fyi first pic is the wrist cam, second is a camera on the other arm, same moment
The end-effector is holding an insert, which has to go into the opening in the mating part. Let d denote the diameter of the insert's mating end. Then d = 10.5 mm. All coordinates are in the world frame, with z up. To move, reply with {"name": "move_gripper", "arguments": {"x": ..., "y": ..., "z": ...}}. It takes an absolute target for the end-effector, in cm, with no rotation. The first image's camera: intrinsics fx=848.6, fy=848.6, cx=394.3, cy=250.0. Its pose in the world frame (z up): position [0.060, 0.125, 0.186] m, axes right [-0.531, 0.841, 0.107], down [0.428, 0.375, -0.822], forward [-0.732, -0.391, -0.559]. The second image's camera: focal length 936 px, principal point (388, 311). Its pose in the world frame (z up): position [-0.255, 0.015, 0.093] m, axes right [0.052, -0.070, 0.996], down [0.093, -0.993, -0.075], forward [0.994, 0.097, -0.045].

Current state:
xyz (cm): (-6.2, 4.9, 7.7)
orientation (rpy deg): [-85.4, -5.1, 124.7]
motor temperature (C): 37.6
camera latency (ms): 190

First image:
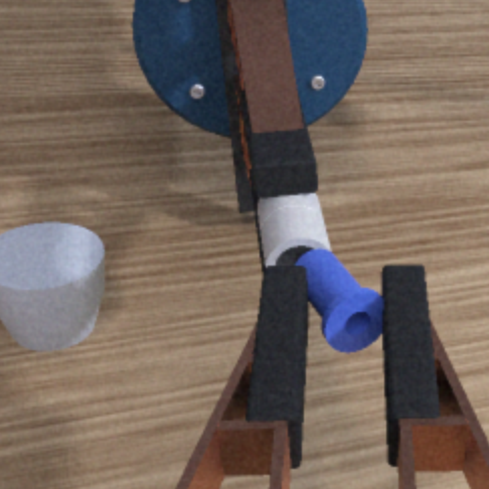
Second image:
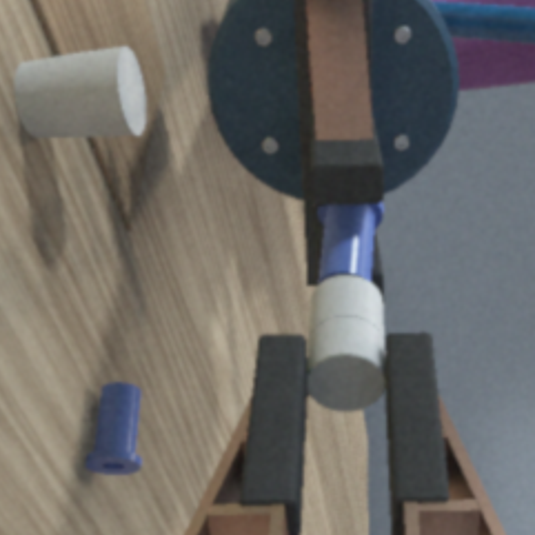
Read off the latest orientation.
[-85.4, -5.1, 124.7]

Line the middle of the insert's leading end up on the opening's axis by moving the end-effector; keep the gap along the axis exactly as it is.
{"name": "move_gripper", "arguments": {"x": -6.0, "y": 4.7, "z": 7.7}}
